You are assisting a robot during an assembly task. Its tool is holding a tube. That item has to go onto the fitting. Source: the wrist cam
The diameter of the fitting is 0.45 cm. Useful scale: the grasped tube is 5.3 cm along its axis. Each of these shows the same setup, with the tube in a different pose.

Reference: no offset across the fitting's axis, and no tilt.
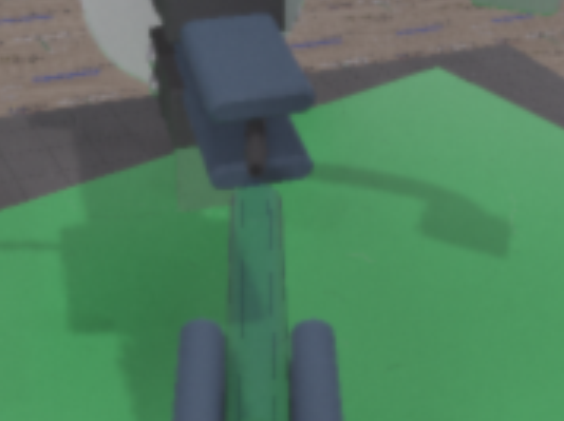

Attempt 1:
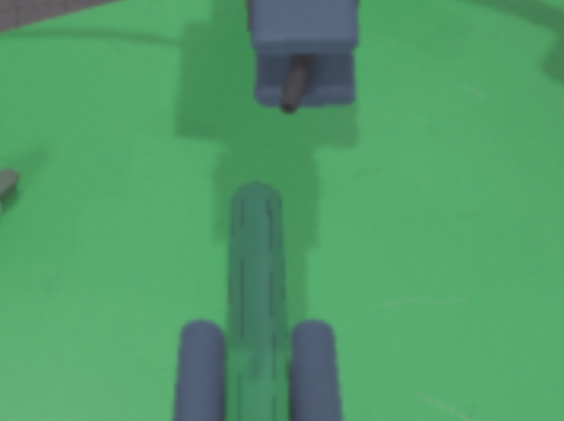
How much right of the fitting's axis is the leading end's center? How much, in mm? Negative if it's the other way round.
-0.8

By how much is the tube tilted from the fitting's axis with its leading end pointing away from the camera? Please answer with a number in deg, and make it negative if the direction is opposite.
21

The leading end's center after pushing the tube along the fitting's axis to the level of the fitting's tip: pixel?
(286, 98)

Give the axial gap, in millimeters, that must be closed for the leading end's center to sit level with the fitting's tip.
25.3 mm

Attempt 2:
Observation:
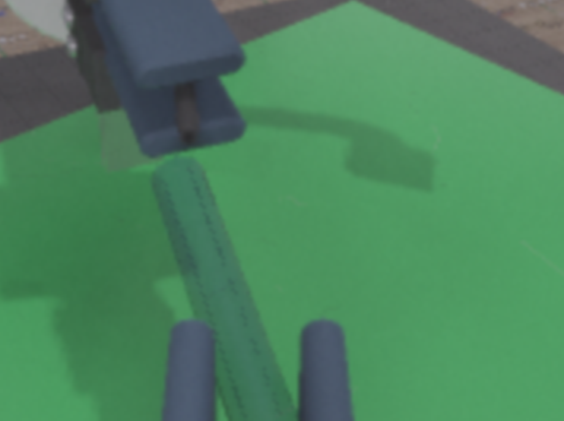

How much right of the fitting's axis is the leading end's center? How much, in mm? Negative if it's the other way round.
-2.6

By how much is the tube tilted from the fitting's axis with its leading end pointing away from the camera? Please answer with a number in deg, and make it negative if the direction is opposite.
-8

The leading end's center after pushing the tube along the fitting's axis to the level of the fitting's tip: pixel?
(174, 138)

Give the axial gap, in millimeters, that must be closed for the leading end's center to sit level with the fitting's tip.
10.5 mm

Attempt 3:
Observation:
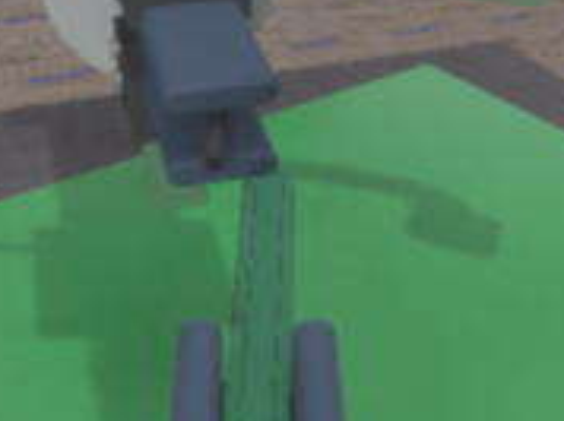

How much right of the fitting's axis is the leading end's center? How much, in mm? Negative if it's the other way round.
9.7

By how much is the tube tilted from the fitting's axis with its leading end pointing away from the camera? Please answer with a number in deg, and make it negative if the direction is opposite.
-6

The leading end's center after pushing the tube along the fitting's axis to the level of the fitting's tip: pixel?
(269, 184)

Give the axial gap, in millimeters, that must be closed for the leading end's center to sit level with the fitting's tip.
0.6 mm

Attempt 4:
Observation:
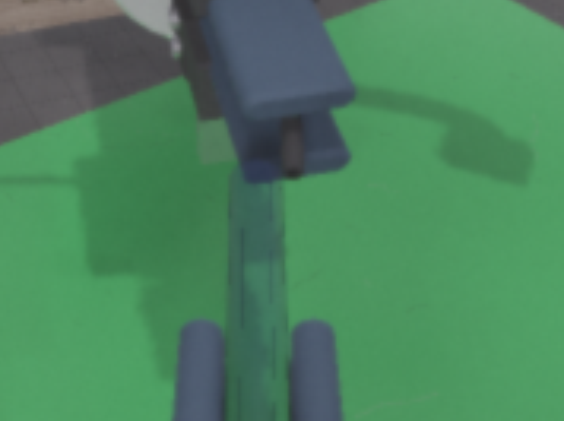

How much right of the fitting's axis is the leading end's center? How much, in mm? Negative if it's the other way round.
-6.6

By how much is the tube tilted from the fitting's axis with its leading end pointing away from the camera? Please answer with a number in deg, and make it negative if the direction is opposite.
0

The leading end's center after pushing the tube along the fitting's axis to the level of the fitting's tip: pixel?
(256, 169)

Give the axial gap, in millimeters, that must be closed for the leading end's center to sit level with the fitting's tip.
2.5 mm

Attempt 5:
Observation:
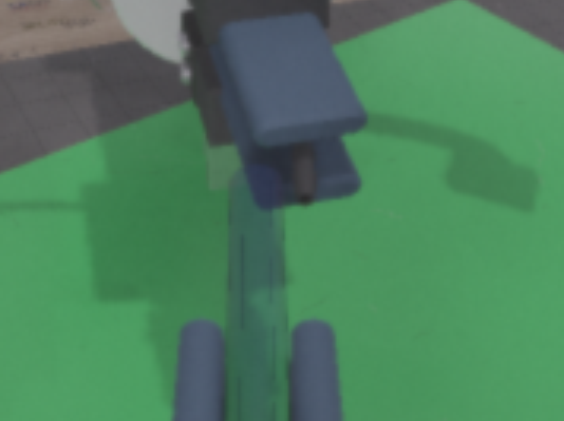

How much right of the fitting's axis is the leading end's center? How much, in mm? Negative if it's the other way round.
-8.7

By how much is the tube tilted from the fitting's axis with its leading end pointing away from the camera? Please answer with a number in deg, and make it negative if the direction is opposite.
0

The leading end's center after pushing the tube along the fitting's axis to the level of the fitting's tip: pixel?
(256, 182)

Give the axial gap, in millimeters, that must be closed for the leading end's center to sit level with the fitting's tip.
0.1 mm
